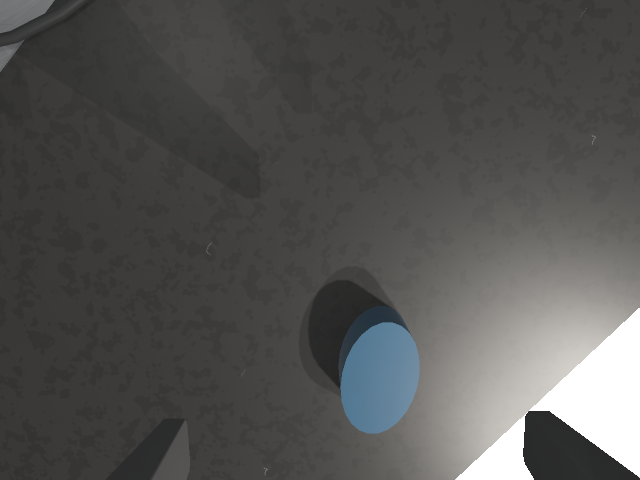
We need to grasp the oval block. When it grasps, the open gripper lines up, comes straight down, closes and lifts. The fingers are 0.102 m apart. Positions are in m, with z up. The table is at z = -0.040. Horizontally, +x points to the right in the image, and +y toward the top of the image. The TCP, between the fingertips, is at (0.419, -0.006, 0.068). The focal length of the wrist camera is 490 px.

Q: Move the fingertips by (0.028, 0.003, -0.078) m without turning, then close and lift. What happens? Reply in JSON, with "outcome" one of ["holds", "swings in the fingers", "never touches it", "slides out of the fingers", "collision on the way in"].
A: {"outcome": "never touches it"}

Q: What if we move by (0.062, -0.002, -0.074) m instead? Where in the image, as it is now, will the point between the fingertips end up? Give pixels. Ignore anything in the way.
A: (480, 347)

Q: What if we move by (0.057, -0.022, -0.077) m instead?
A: (463, 384)

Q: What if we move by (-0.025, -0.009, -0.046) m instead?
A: (285, 393)

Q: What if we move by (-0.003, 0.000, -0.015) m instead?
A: (344, 412)
